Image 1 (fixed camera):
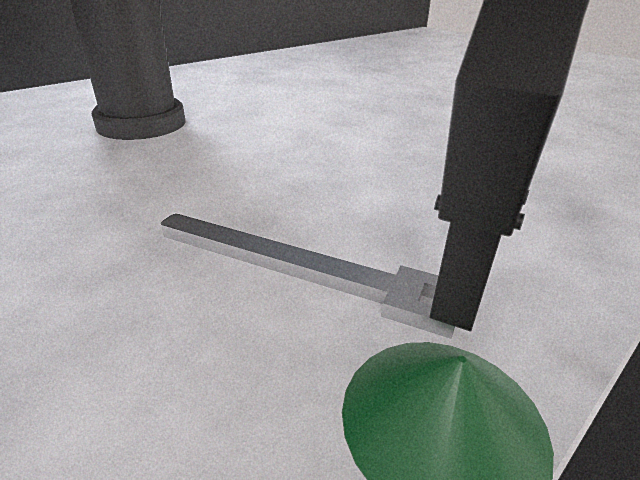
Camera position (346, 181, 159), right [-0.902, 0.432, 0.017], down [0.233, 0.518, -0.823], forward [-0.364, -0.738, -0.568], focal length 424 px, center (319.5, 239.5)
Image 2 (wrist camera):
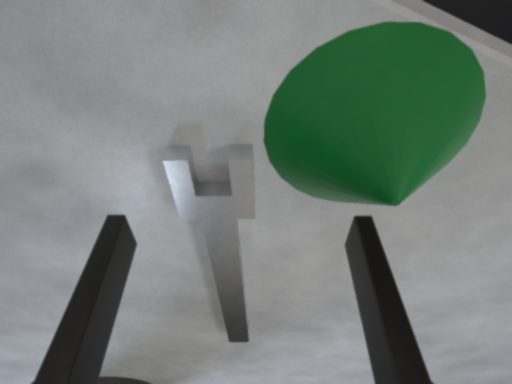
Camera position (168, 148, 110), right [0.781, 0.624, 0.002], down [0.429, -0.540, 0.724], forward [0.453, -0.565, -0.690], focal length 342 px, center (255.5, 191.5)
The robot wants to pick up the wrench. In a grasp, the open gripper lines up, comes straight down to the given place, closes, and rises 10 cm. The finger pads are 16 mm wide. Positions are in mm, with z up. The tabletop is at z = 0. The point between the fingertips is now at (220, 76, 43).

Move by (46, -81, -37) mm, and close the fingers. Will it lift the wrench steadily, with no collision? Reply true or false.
true
